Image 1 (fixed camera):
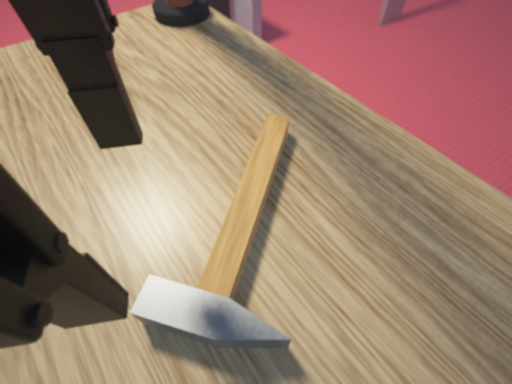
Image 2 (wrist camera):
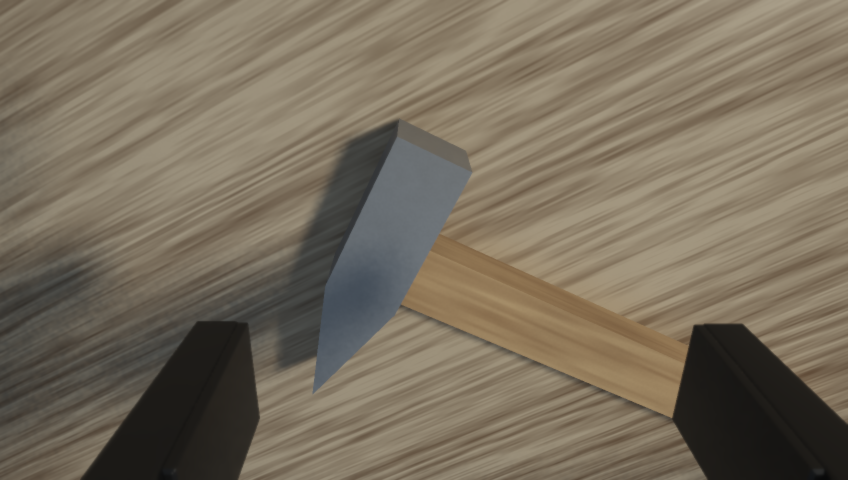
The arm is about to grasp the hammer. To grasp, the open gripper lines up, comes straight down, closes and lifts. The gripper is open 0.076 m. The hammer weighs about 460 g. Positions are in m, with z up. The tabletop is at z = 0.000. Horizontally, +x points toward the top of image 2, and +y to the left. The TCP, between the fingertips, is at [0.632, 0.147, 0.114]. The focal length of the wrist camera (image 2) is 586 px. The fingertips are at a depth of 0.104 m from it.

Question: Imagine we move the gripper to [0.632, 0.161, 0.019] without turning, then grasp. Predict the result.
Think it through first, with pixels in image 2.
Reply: Open fingertips: [285, 194] and [518, 195]
Their height above the table: 0.019 m
Way in: clear.
The fingers overlap it by 0.007 m from their tips.
Width at the pads: 0.036 m
Once gripped, the pads press on it head-on.
Weight: about 460 g
Center of mass: [413, 260], 0.027 m horizontally from the middle of where it's gripped
The pads can hold that.
Answer: It's held firmly, and lifts cleanly.
